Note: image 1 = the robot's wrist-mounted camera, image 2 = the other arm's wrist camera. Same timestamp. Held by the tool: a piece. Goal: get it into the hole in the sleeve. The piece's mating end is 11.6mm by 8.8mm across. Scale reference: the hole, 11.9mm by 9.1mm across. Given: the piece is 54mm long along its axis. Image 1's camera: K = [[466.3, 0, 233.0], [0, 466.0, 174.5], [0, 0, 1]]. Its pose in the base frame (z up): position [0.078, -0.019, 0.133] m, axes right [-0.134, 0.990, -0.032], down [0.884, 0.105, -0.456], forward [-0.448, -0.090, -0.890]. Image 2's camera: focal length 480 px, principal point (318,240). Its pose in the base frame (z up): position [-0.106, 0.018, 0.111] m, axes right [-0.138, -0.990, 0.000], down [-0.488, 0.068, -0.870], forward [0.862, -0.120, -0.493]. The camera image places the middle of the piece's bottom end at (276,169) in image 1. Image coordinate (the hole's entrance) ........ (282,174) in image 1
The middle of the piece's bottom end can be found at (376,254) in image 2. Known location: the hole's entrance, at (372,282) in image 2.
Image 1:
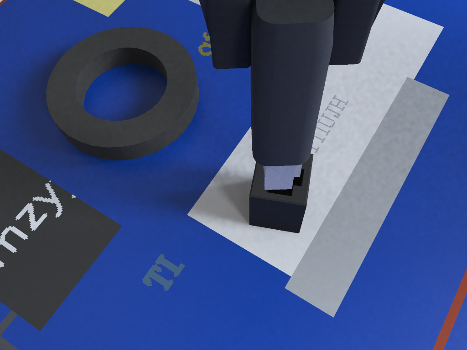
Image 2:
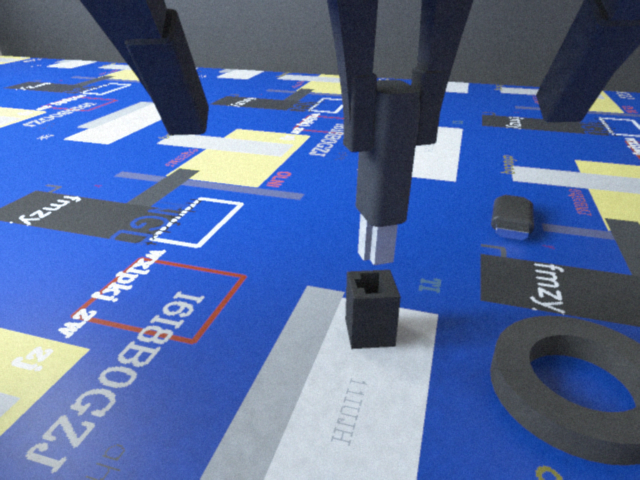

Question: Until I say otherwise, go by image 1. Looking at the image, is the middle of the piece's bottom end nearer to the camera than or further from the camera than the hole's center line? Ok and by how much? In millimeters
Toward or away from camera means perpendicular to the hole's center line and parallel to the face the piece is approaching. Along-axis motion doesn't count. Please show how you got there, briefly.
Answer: Image 1: bottom at (276,169), hole at (282,174)
Image 2: bottom at (376,254), hole at (372,282)
Let g be the gap along the axis, d the offset away from image 1's camera, and s the offset to the right in image 1
s ≈ -1.5 mm
In image 1 it looks 1.1 mm out along the axis: 0.46 g + 0.89 d + 0.01 s = 1.1
In image 2 it looks 9.2 mm out along the axis: 0.83 g - 0.55 d - 0.14 s = 9.2
Solving: g = 8.7 mm, d = -3.2 mm
Answer: nearer, 3.2 mm
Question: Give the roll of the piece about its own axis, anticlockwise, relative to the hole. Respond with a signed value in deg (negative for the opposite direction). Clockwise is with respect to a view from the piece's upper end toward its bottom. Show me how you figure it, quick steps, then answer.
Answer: Across its bottom, its midline runs from (258,169) to (294,168)
Matched to the hole, that would run from (259,166) to (294,171)
So it's rolled about 12° anticlockwise
Answer: 12
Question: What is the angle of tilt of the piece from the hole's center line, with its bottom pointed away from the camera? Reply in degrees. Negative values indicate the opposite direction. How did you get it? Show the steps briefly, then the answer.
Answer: If it were straight, the piece would be seen about 28° from end-on
It's seen about 30° from end-on
Its upper end leans 30 - 28 = 2° further from the camera, so its bottom points nearer to the camera
Answer: -2
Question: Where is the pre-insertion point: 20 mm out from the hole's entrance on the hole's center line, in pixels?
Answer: (287,134)
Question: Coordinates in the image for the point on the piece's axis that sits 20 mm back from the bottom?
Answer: (280,121)
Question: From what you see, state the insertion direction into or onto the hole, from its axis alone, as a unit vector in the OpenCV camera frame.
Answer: [0.03, 0.46, 0.89]
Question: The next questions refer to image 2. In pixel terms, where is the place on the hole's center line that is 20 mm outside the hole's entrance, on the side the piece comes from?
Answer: (376,229)
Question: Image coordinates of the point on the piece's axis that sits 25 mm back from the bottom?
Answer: (383,184)
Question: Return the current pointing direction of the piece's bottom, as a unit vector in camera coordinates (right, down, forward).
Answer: [-0.01, 0.85, 0.52]
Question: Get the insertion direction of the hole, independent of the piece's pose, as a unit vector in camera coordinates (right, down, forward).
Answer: [0.00, 0.87, 0.49]
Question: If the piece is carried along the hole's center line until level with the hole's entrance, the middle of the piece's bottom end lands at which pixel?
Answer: (375,276)
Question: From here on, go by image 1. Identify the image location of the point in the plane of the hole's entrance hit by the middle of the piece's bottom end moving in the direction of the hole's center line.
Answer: (275,184)
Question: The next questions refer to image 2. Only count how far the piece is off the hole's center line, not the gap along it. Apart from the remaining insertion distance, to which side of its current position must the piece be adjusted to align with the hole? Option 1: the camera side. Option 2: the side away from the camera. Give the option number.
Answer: 1
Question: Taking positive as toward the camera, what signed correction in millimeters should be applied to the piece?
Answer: +3.6 mm
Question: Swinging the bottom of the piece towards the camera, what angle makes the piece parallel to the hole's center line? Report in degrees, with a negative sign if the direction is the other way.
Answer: 2
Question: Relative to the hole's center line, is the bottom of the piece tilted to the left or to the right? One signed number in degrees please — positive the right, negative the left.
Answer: -1
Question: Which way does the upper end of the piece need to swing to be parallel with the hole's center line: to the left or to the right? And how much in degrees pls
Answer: left, 1°
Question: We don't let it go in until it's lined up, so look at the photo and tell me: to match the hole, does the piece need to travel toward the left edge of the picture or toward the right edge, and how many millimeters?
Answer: Toward the left edge, 0.6 mm
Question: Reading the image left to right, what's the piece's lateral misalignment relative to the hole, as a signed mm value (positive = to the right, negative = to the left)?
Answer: +0.6 mm
